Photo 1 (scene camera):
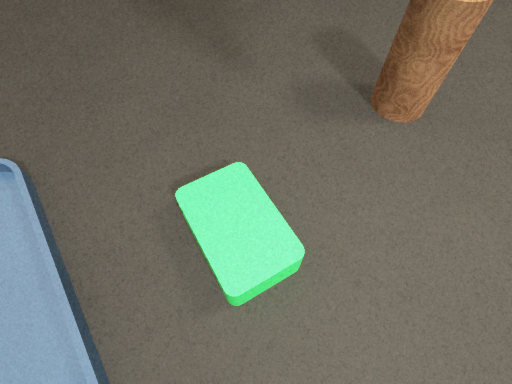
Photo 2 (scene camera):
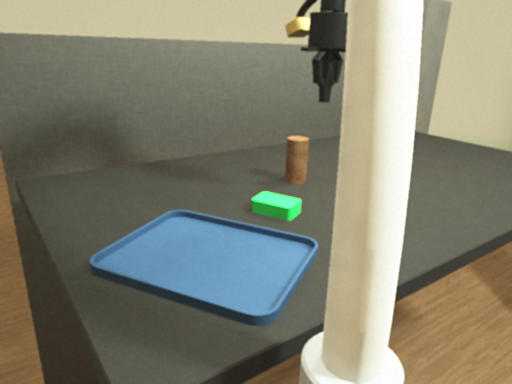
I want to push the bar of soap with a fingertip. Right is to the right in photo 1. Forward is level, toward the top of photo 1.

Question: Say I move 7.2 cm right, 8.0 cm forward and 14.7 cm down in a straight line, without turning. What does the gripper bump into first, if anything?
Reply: Nothing
